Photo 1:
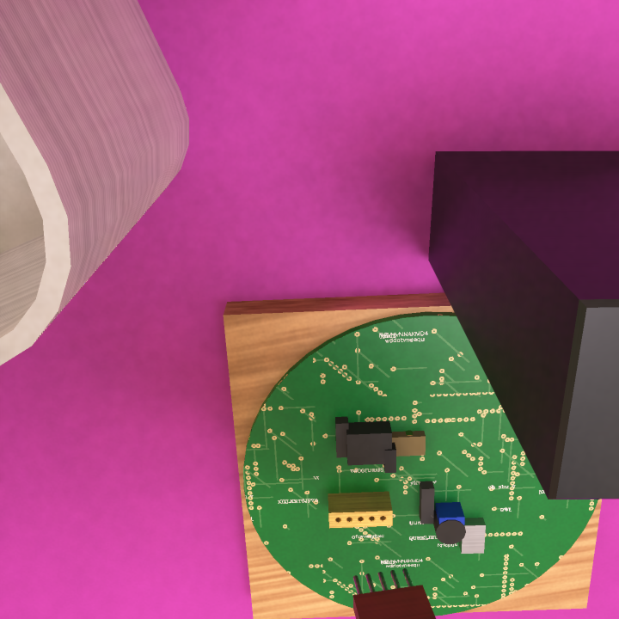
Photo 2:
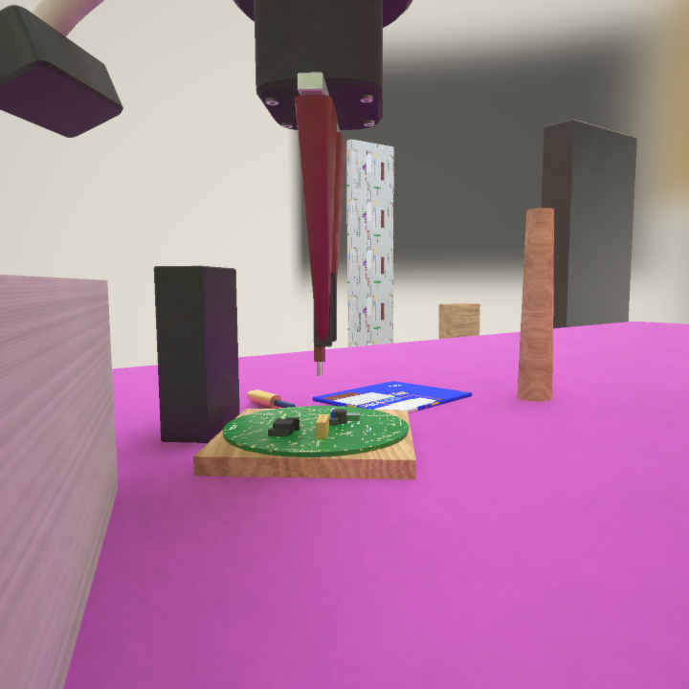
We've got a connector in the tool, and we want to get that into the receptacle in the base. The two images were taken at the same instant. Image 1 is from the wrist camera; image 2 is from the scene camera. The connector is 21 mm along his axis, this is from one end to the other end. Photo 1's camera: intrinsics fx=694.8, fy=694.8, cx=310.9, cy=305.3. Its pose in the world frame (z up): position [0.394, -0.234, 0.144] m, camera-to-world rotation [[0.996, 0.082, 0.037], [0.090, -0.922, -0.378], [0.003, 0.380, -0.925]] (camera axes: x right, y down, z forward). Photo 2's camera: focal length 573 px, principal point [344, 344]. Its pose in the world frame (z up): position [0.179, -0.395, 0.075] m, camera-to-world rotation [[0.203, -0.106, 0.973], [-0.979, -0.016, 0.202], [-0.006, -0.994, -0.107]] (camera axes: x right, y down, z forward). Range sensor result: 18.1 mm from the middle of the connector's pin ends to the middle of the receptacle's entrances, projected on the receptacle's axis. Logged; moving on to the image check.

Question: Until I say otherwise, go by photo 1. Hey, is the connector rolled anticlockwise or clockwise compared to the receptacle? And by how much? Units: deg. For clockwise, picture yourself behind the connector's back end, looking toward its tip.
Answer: 0°

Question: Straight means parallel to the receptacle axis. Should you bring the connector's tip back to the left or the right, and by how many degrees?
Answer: The right, 8°

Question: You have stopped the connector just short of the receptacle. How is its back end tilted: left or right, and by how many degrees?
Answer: Right, 8°

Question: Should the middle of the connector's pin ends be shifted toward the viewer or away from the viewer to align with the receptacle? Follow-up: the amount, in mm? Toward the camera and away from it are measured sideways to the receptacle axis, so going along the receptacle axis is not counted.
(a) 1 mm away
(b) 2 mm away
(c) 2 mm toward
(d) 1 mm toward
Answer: a

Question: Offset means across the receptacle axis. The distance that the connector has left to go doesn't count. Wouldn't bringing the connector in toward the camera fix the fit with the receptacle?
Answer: No
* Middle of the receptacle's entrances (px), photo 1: [360, 519]
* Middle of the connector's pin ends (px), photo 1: [380, 573]
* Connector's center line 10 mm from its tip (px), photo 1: [392, 611]
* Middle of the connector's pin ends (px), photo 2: [319, 375]
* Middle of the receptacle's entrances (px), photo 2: [322, 418]
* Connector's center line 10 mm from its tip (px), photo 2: [319, 352]
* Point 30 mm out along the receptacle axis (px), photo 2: [321, 349]
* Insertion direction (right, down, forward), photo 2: [0.01, 0.99, 0.11]
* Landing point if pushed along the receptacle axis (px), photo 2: [320, 416]
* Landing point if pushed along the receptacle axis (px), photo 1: [372, 514]
